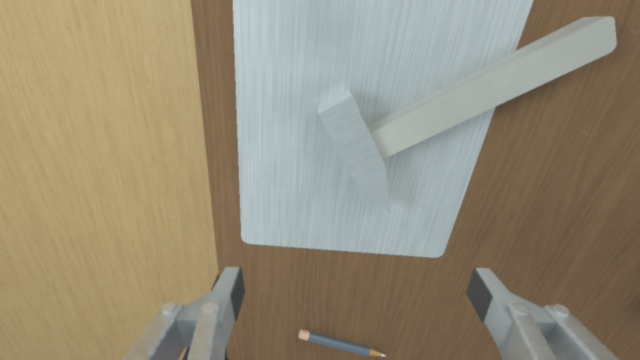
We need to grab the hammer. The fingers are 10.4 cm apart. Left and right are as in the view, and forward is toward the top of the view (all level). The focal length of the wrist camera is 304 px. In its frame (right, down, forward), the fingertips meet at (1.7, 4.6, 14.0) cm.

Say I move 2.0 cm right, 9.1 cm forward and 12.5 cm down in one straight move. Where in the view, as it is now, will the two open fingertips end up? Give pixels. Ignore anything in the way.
(299, 46) and (450, 46)

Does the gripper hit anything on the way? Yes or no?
No

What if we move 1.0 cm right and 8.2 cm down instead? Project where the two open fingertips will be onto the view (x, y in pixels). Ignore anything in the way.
(284, 192) and (432, 192)

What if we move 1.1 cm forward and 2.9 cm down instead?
(254, 222) and (450, 223)

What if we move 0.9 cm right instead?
(262, 279) and (488, 281)

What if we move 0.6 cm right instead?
(257, 279) and (482, 280)

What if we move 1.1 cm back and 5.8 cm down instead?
(266, 224) and (426, 225)

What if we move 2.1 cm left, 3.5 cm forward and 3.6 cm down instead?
(210, 176) and (412, 177)
